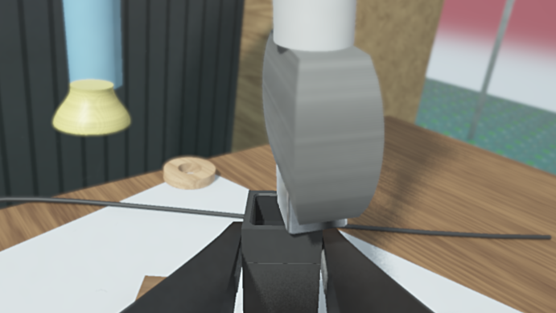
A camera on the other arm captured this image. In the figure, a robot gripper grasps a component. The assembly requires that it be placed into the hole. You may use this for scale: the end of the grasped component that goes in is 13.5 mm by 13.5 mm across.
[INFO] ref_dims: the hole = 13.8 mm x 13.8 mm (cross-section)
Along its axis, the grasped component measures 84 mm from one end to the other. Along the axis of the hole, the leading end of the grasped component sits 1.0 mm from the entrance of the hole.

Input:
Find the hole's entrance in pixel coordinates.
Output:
[282, 208]
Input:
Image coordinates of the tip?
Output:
[310, 213]
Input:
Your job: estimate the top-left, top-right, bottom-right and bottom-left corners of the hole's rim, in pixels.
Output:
[255, 193], [309, 194], [313, 224], [251, 224]
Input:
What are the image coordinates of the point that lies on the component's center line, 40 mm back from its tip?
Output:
[313, 38]
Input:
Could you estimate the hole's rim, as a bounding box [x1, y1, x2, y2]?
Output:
[251, 193, 313, 224]
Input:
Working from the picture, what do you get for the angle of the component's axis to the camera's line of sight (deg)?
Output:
55 degrees
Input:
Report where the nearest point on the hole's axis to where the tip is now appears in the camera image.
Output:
[282, 204]
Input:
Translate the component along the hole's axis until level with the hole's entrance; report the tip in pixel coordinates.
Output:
[310, 216]
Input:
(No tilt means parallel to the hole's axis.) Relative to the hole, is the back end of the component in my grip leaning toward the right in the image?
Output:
No
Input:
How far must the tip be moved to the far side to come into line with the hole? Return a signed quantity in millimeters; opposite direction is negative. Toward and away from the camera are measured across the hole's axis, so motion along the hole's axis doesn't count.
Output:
+3.3
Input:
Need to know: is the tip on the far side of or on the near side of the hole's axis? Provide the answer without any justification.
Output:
near side
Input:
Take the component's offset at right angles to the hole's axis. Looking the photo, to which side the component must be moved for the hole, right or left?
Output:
Left
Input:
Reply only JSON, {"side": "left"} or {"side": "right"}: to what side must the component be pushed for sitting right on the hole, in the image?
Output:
{"side": "left"}
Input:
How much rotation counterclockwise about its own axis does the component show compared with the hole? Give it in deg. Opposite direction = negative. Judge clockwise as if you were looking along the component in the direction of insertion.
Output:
+12
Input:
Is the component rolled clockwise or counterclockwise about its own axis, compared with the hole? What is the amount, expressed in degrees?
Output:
counterclockwise, 12 degrees
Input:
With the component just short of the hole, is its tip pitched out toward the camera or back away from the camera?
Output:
Back away from the camera
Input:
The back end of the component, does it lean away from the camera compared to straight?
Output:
No
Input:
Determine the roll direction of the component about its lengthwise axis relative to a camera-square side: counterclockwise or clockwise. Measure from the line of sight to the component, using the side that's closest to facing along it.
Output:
counterclockwise
